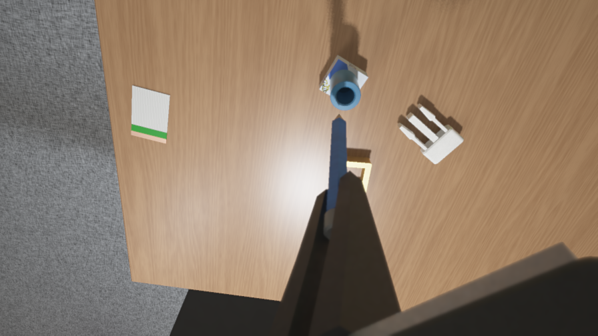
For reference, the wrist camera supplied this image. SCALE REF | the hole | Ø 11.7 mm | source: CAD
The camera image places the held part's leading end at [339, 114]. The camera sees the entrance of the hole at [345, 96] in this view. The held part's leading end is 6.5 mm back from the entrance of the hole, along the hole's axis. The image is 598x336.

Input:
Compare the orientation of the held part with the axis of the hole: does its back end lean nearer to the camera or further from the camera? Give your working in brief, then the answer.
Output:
If it were straight, the held part would be seen about 23° from end-on
It's seen about 25° from end-on
Its back end leans 25 - 23 = 2° further from the camera, so its leading end points nearer to the camera
So: further
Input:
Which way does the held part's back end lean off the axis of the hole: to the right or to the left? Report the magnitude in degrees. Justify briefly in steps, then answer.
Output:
Leading end at [339, 114]
50 mm back along its center line: [338, 156]
If it were straight, that would be at [342, 152]
The difference has a component of 4.9 px to the left
At about 1.97 px/mm, that's 4.9 / 1.97 = 2.5 mm
Its back end leans asin(2.5 / 50) = 3° that way, so its leading end points to the right
So: left, 3°
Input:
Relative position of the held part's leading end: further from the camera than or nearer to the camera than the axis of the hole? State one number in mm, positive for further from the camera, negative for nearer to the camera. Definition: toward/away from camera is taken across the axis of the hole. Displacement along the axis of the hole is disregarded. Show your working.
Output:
Leading end at [339, 114], hole at [345, 96]
Gap along the axis ≈ 6.5 mm
Pushed straight in, it lands at [338, 110]
Its miss has a component of 13.4 px further from the camera
Scale that way ≈ 1.46 px/mm
Offset = 13.4 / 1.46 = 9.2 mm
So: 9.2
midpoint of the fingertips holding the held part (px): [338, 187]
